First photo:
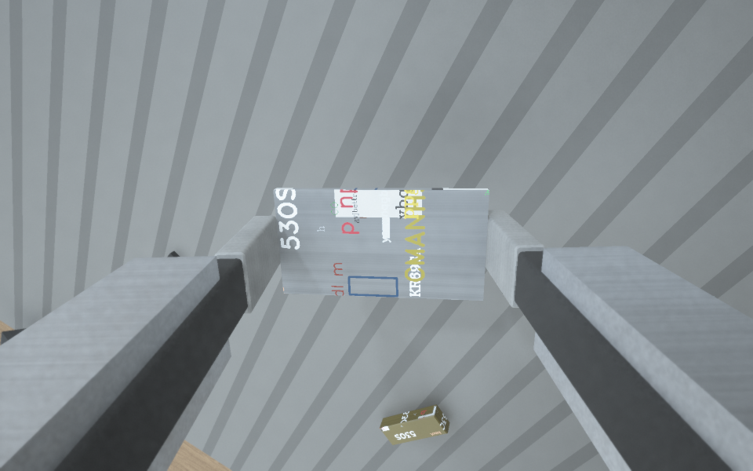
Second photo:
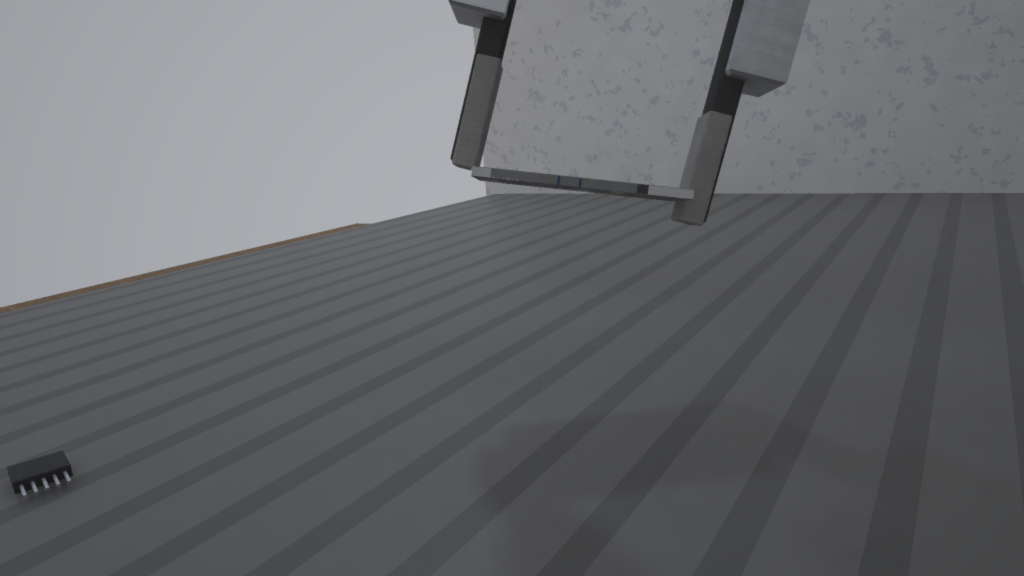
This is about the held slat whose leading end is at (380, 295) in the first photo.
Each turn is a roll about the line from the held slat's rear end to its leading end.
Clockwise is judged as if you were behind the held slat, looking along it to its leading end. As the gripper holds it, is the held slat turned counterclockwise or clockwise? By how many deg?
8° clockwise
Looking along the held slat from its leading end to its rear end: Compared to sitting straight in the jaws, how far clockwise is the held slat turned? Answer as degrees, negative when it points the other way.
-8
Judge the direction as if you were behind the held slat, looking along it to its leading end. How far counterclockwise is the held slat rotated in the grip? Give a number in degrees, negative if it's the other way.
-8
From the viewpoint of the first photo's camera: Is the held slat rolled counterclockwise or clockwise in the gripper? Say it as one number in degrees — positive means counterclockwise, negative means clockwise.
-8
